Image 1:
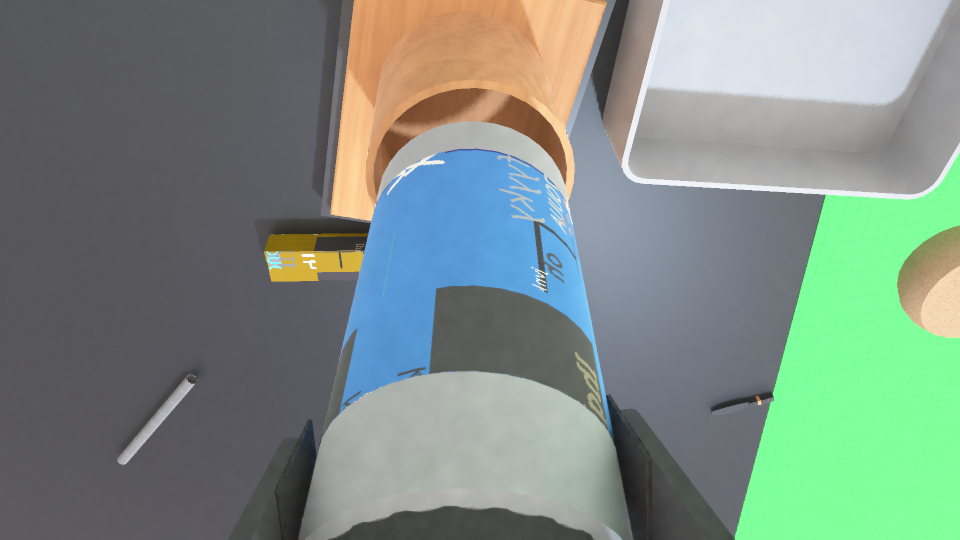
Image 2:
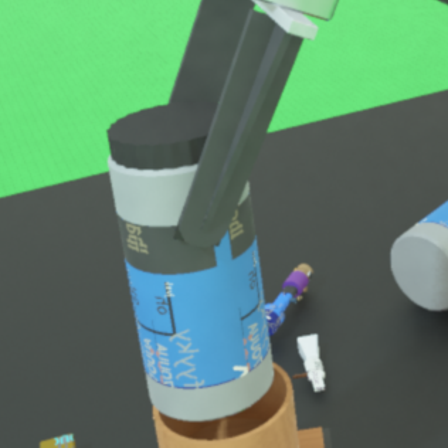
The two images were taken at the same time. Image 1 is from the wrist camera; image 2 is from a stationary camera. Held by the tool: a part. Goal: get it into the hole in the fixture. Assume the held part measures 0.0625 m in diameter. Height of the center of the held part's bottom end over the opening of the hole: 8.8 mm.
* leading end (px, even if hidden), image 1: (472, 204)
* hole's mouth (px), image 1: (470, 180)
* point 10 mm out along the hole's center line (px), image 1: (472, 195)
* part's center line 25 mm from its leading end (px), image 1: (471, 249)
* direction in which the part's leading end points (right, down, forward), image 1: [0.00, -0.61, 0.79]
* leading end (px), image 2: (212, 385)
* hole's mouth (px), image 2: (223, 396)
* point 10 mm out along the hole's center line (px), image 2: (220, 380)
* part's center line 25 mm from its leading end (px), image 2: (206, 342)
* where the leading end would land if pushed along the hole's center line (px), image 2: (214, 399)
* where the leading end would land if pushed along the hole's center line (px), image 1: (471, 191)
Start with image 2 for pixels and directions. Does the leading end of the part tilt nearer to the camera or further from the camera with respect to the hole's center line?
nearer
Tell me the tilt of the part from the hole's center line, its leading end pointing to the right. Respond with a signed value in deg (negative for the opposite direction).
0
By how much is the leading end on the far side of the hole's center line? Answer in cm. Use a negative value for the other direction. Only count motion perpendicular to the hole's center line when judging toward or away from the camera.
-0.1
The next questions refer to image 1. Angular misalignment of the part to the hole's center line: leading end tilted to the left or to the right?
right
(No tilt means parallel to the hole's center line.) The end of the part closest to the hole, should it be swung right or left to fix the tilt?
It should be swung left.
